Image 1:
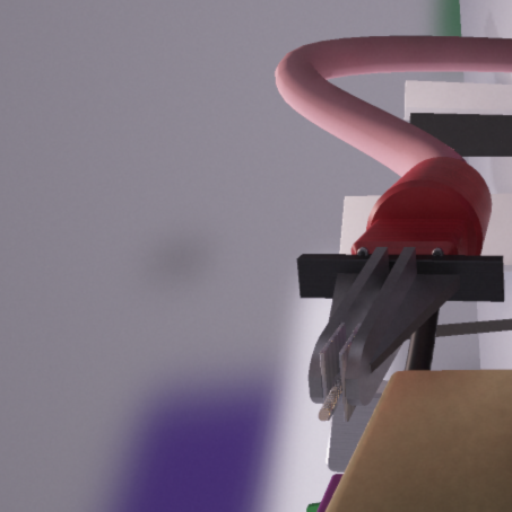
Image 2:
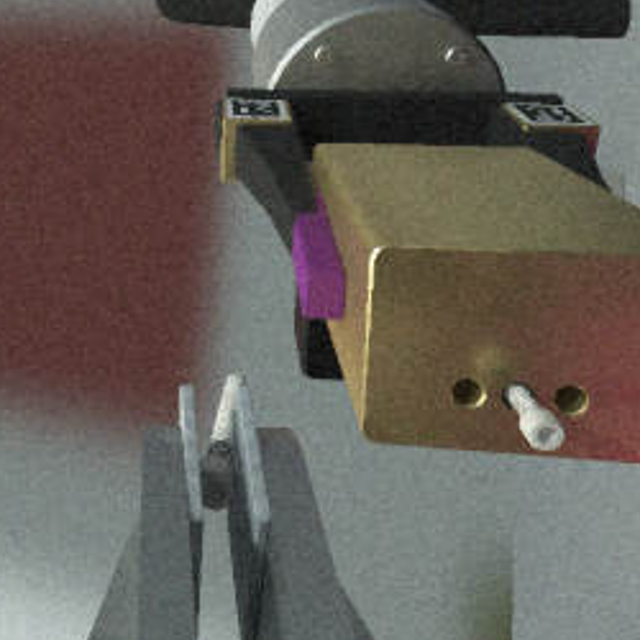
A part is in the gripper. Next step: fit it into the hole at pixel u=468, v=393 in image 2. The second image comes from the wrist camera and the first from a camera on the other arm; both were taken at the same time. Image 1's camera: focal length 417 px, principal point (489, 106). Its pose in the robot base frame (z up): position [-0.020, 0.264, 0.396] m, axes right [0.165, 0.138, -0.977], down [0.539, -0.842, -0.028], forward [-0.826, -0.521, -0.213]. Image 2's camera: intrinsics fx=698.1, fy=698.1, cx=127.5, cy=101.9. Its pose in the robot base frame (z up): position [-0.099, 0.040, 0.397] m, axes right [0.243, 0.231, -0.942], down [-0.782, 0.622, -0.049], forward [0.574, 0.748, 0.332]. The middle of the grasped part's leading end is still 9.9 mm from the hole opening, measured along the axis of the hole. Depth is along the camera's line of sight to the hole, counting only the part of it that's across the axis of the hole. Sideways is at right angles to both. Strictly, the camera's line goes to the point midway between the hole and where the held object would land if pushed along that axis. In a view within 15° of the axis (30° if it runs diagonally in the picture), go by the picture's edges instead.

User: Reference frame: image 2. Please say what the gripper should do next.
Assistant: Swing the part's back end 6° right and 7° away from the camera, pivoting on its tip. Move the part 29 mm right and 16 mm away from the camera. Then push it straight in.
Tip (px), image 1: (323, 415)
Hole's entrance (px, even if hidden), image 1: (450, 412)
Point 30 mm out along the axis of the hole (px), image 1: (459, 357)
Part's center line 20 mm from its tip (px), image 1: (340, 383)
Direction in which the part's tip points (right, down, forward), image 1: [0.13, -0.24, -0.96]
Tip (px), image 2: (236, 384)
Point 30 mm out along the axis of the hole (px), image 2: (572, 566)
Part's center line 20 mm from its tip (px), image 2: (216, 475)
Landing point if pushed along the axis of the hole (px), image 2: (235, 345)
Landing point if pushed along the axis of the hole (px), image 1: (306, 439)
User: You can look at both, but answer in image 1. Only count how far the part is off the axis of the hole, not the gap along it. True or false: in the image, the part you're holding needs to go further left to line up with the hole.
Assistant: False
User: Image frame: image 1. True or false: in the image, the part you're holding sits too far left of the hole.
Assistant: True
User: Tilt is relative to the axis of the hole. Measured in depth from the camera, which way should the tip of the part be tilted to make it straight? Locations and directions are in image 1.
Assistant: Away from the camera
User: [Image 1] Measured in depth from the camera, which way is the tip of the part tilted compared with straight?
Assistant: Toward the camera
